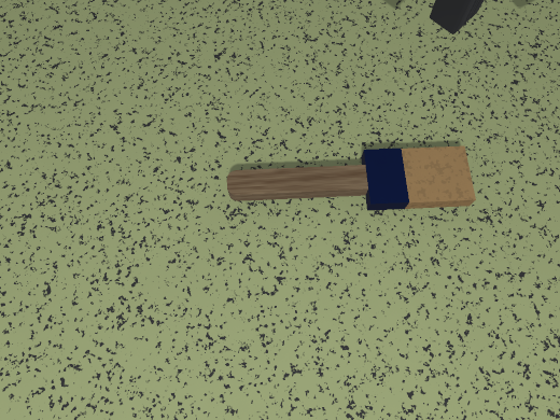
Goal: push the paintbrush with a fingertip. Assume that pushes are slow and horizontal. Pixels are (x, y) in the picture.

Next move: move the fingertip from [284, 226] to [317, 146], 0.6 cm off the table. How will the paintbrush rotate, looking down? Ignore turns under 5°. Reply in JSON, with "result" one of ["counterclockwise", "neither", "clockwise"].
{"result": "clockwise"}
